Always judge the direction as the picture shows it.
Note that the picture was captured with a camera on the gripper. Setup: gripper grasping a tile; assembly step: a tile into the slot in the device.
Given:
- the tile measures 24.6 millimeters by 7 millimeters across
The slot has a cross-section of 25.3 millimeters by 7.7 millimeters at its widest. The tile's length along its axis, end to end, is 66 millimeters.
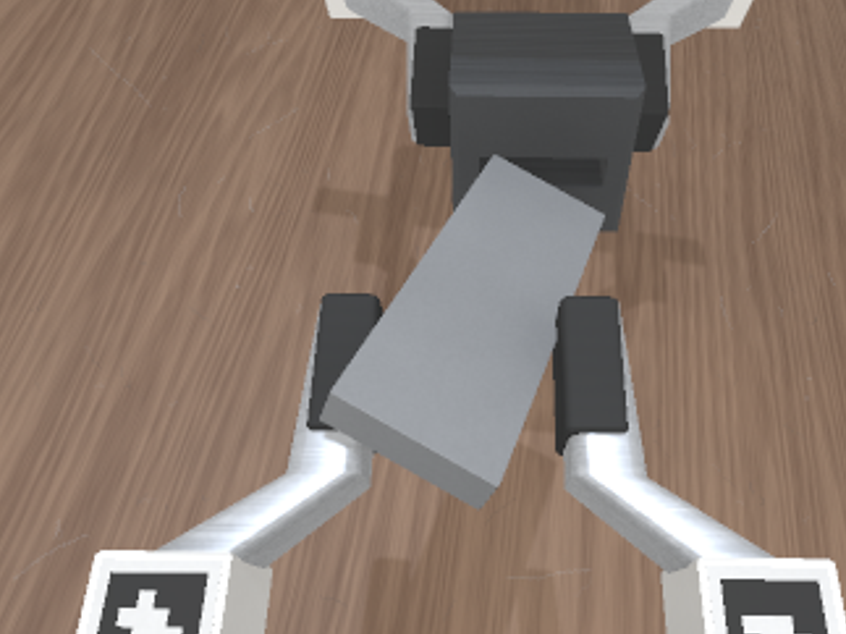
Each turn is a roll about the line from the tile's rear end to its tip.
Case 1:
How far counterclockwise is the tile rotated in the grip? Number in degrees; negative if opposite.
-22
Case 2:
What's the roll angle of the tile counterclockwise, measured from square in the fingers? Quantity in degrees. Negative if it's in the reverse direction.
-22
